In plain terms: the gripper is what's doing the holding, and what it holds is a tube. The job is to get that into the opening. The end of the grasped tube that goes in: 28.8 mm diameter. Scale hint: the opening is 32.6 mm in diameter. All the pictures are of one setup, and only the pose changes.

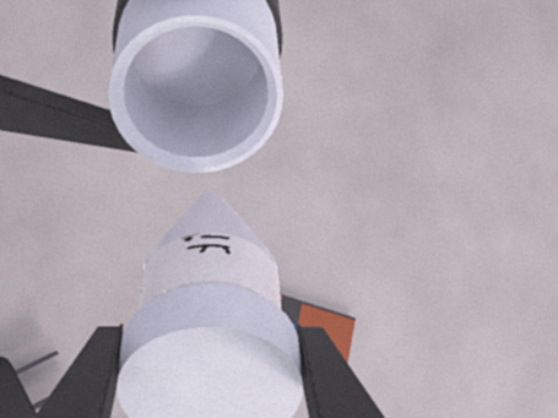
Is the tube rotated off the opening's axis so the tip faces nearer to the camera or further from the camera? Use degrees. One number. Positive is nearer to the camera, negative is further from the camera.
0

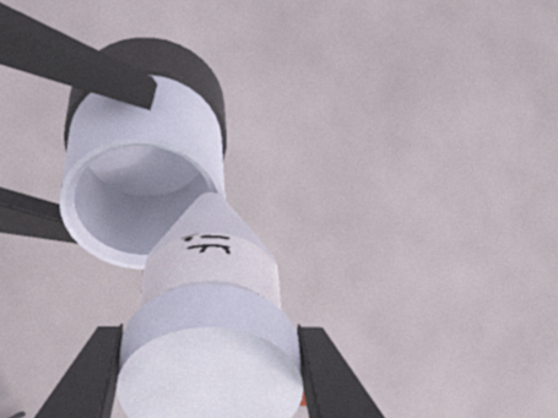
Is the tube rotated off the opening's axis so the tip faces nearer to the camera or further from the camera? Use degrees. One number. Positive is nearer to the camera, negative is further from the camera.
-2

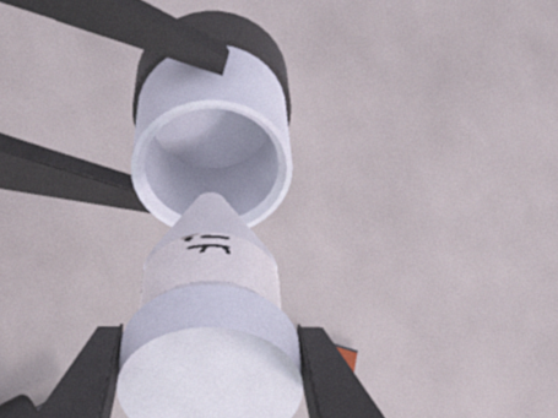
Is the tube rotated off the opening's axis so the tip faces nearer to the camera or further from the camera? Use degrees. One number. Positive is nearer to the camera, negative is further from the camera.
0

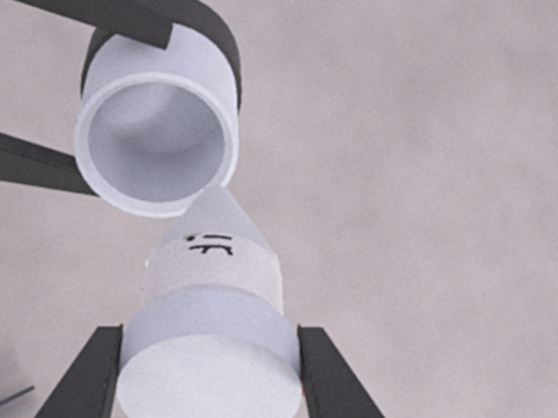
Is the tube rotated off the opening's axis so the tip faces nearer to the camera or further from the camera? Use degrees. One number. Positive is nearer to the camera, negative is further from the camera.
5

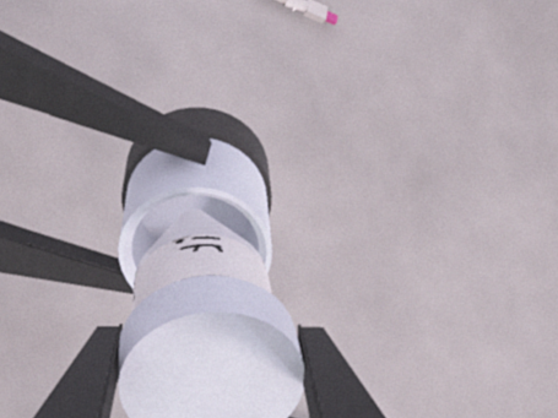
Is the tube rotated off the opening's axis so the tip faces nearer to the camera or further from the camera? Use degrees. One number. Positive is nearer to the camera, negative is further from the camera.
0

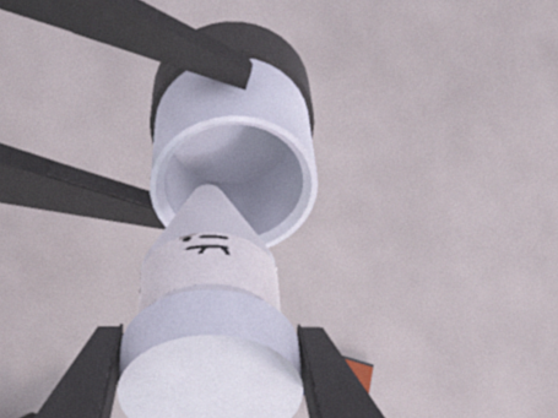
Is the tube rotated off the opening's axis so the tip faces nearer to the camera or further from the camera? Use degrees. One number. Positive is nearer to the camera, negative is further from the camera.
3

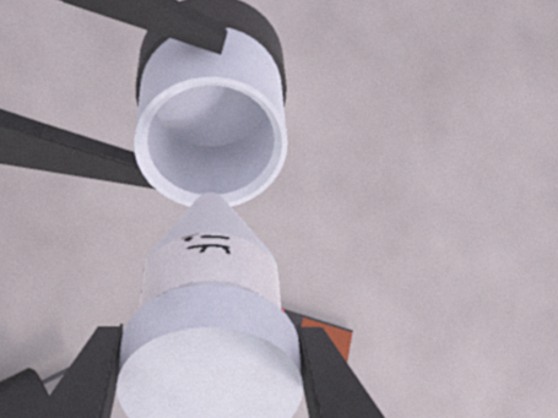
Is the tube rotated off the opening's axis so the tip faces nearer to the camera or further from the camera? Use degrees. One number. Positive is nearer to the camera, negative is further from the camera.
0
